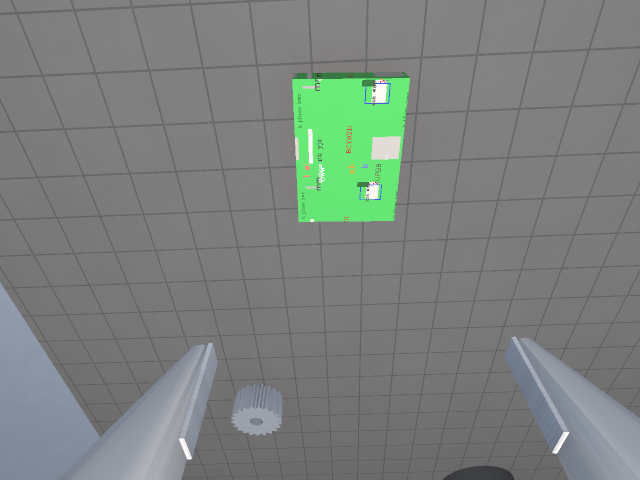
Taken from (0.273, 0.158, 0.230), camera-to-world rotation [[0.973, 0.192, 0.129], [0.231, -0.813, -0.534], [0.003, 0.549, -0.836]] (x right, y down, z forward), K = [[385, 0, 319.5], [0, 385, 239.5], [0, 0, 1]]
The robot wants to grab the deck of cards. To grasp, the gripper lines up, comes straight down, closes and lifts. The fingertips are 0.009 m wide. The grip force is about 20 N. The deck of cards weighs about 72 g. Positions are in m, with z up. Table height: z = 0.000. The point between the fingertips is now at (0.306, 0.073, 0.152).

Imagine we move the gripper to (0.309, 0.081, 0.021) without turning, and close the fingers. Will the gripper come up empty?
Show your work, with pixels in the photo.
Open fingertips: (273, 162) and (425, 158)
Their height above the table: 0.021 m
Way in: clear.
Between the pads: nothing. They close 0.003 m short of it.
Answer: Yes.

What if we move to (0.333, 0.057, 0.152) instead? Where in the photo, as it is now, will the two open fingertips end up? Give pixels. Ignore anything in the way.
(292, 396) and (557, 391)

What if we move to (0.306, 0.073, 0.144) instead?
(220, 334) and (497, 328)
